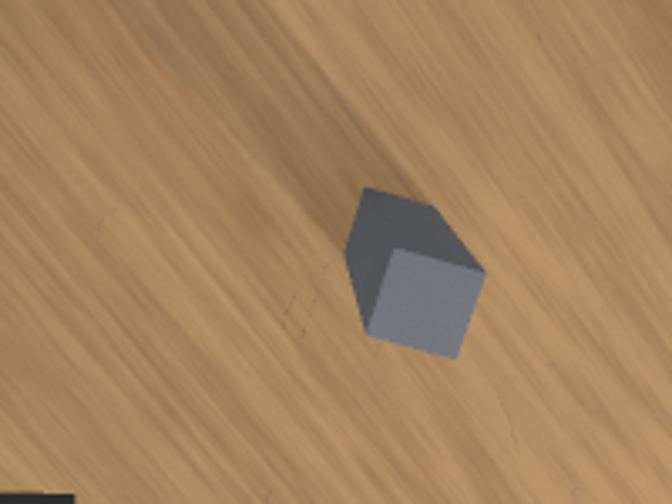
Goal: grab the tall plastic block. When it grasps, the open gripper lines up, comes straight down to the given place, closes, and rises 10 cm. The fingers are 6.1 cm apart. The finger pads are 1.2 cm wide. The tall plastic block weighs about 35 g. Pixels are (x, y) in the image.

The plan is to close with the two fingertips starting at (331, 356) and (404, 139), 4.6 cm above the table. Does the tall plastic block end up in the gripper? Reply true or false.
true
